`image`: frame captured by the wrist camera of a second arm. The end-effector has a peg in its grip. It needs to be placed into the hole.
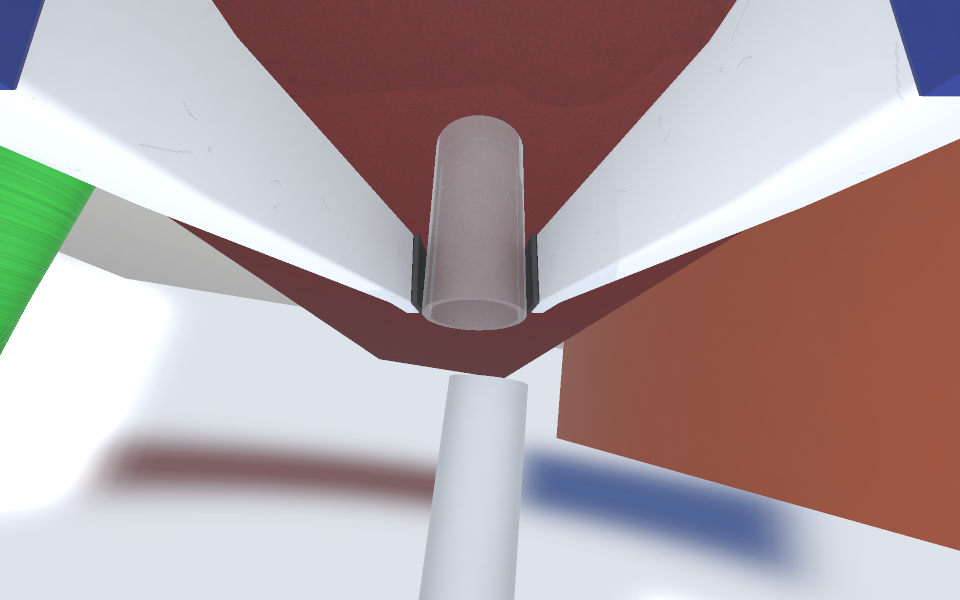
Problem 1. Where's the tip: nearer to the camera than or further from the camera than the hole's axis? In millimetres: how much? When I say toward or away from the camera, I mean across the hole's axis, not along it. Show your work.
Tip at (488, 381), hole at (474, 315)
Gap along the axis ≈ 20.7 mm
Pushed straight in, it lands at (489, 328)
Its miss has a component of 12.6 px further from the camera
Scale that way ≈ 0.78 px/mm
Offset = 12.6 / 0.78 = 16.2 mm
Answer: 16.2 mm further

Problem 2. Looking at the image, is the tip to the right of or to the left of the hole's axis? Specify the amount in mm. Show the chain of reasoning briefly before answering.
Tip at (488, 381), hole at (474, 315)
Gap along the axis ≈ 20.7 mm
Pushed straight in, it lands at (489, 328)
Its miss has a component of 15.4 px to the right
Scale that way ≈ 2.62 px/mm
Offset = 15.4 / 2.62 = 5.9 mm
Answer: 5.9 mm right

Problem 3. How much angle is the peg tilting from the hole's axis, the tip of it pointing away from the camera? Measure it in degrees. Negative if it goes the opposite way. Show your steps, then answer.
If it were straight, the peg would be seen about 82° from end-on
It's seen about 83° from end-on
Its rear end leans 83 - 82 = 1° further from the camera, so its tip points nearer to the camera
Answer: -1

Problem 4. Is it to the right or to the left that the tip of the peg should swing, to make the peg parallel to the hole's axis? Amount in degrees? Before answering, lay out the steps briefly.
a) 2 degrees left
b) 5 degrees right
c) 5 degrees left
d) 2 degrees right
Tip at (488, 381)
50 mm back along its center line: (473, 532)
If it were straight, that would be at (485, 534)
The difference has a component of 12.9 px to the left
At about 3.01 px/mm, that's 12.9 / 3.01 = 4.3 mm
Its rear end leans asin(4.3 / 50) = 5° that way, so its tip points to the right
Answer: c
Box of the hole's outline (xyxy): [429, 299, 519, 328]
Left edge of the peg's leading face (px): (449, 376)
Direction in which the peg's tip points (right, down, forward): [0.11, -0.94, 0.33]
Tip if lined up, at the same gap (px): (472, 374)
